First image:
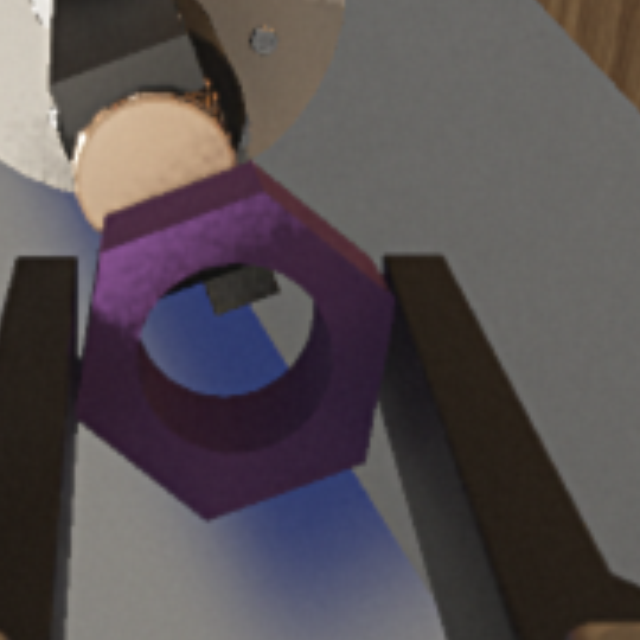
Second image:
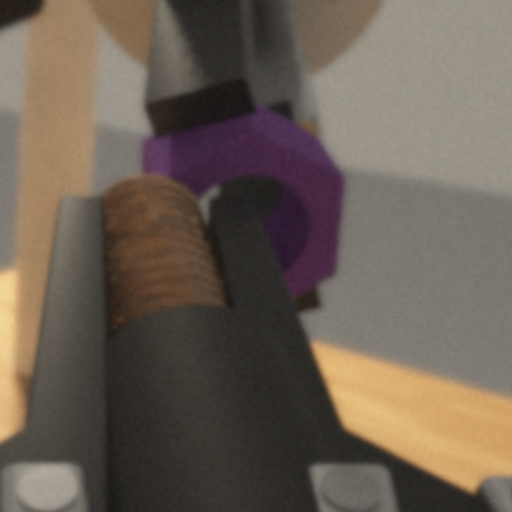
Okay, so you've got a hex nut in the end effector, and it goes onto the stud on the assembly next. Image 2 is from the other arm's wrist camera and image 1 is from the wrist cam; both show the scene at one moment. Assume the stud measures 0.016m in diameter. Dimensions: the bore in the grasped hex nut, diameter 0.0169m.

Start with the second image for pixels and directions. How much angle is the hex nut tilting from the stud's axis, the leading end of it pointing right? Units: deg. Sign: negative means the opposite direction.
0
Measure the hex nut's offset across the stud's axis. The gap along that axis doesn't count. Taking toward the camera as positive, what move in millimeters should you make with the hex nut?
6.3 mm
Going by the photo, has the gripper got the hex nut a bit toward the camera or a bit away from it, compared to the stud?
A bit away from the camera, 6.3 mm.
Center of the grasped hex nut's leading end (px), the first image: (224, 310)
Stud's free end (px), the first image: (156, 178)
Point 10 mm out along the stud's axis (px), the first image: (158, 203)
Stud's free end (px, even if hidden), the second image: (143, 225)
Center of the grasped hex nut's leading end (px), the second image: (248, 231)
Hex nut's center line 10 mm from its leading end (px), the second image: (233, 196)
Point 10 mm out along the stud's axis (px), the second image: (134, 189)
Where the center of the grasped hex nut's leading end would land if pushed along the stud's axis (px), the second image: (249, 232)
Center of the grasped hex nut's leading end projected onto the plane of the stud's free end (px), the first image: (224, 309)
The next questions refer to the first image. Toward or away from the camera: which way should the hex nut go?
Toward the camera
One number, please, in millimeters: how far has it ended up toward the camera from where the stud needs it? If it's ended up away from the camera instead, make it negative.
-13.7 mm
